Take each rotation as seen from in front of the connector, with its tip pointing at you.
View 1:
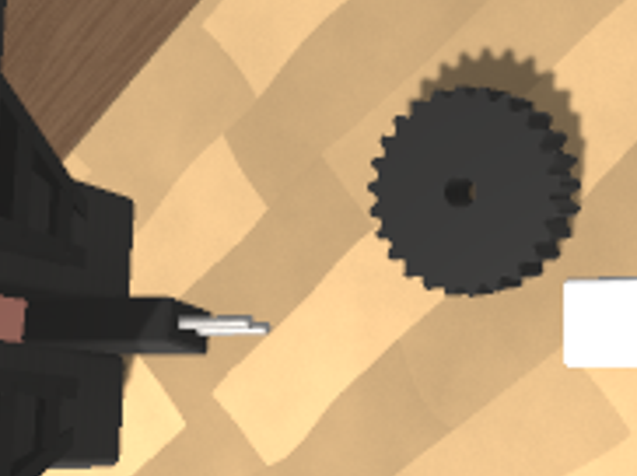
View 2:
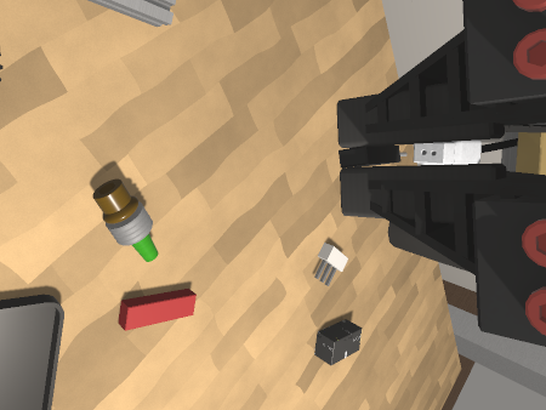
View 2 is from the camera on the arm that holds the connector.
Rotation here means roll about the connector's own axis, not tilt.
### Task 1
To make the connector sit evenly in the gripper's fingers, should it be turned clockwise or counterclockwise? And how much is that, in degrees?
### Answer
counterclockwise, 5°
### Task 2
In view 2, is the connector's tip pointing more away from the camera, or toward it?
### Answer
away
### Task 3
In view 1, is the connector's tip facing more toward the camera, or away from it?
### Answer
toward
